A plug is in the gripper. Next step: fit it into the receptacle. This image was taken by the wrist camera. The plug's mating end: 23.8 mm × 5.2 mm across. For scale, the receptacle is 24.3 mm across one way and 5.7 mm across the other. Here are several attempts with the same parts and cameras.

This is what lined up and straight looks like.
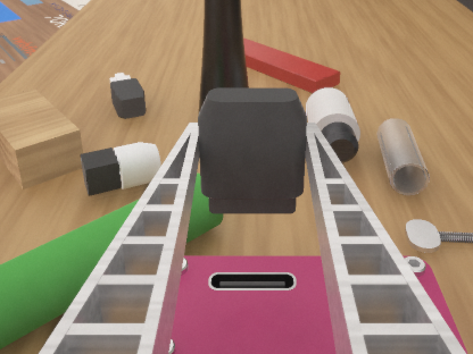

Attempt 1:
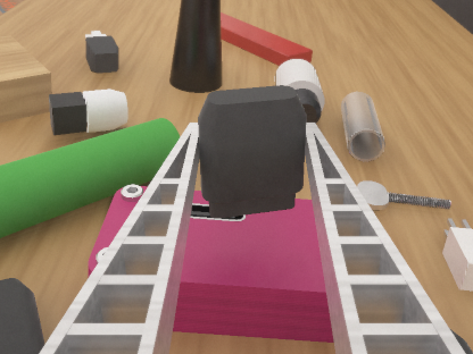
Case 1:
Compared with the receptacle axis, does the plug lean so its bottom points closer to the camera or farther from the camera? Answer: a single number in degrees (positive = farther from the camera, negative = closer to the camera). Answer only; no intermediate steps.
0

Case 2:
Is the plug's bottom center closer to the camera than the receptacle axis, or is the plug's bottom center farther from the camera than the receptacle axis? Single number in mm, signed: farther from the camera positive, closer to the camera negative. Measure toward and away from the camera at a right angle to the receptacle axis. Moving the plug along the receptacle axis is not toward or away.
-13

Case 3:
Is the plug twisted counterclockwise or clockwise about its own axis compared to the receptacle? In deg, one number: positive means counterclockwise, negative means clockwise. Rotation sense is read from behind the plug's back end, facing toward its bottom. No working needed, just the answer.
12

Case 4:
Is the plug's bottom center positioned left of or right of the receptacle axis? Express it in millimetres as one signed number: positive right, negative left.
14

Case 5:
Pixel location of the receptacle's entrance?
(203, 211)

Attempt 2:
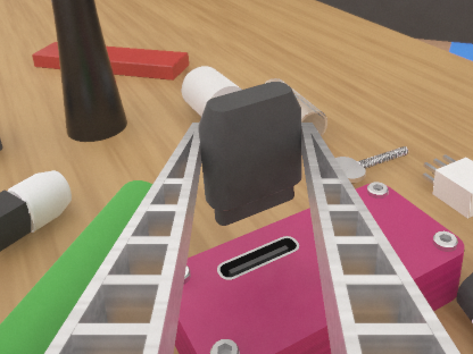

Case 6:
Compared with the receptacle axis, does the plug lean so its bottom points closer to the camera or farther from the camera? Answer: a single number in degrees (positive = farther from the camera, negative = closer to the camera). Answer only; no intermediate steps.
0

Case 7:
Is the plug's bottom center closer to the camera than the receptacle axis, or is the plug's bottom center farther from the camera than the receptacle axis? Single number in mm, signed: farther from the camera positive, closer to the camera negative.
0

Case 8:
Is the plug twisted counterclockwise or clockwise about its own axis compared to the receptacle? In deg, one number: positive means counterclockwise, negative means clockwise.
0

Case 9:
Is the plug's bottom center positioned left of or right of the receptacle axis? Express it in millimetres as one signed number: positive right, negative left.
0

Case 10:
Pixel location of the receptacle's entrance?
(259, 257)

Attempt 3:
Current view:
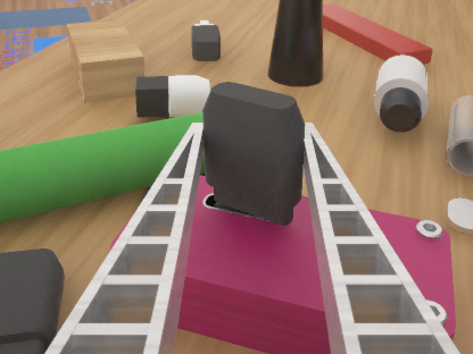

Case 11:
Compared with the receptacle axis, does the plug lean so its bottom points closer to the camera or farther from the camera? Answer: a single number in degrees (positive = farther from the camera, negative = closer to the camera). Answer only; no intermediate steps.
0

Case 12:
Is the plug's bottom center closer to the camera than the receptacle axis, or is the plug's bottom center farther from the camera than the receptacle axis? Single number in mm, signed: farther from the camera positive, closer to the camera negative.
-2

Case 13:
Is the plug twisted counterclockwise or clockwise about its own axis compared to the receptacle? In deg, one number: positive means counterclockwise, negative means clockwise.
-14

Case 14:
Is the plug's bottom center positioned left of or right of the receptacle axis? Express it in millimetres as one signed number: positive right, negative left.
1

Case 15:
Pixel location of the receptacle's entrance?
(247, 207)

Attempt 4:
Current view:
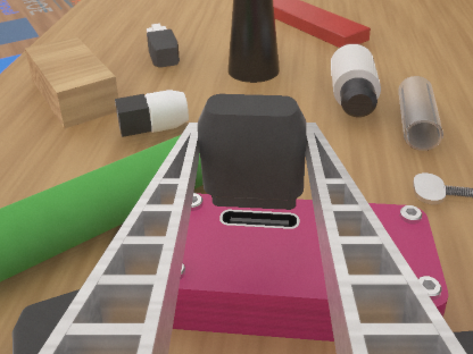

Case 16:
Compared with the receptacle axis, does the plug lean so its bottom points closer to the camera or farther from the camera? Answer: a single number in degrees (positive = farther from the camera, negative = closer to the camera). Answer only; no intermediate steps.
6

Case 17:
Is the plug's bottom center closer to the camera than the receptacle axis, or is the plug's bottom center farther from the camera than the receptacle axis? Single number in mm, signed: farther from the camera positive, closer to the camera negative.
-15

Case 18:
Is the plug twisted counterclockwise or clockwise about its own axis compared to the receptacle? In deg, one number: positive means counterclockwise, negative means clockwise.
1

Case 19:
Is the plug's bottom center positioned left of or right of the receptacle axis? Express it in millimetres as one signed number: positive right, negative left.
-2

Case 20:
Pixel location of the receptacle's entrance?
(259, 219)

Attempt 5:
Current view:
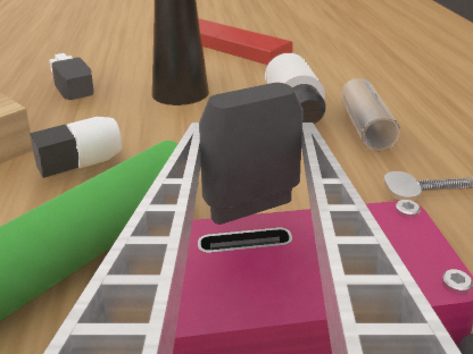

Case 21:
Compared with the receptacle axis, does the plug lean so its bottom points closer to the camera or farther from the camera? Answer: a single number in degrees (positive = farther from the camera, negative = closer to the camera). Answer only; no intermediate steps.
0

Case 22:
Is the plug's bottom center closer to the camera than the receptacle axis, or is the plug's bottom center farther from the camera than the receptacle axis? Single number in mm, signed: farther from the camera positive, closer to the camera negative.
4

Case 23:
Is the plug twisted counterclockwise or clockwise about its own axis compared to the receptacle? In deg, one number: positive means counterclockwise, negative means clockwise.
18

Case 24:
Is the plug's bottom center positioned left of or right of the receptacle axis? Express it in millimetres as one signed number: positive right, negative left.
2

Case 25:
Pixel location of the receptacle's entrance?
(245, 239)

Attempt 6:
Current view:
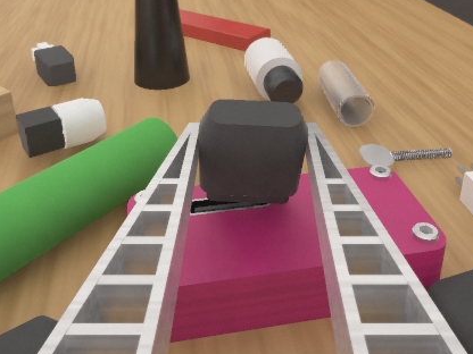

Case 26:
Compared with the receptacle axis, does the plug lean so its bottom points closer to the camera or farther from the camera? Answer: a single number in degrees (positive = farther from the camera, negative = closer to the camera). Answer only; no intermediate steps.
20

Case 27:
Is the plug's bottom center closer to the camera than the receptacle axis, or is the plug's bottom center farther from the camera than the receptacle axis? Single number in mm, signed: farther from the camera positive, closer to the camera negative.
1

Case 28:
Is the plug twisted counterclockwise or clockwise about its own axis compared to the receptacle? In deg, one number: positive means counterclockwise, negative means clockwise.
-11

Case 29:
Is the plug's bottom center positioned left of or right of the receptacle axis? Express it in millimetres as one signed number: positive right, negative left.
6

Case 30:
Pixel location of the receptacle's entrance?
(228, 203)

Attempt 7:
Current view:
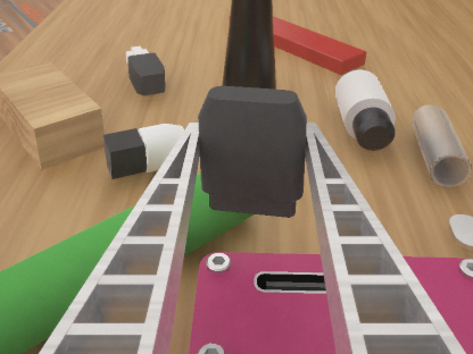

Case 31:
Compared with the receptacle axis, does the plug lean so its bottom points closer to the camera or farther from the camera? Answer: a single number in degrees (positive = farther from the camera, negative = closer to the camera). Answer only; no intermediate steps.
-3

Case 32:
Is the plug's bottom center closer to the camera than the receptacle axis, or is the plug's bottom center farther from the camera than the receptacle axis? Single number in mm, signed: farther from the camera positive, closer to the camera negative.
8

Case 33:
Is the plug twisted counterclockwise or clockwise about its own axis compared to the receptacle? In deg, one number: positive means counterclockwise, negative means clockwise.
-9

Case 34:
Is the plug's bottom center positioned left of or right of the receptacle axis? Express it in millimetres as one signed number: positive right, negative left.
-15

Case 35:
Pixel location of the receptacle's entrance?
(301, 282)
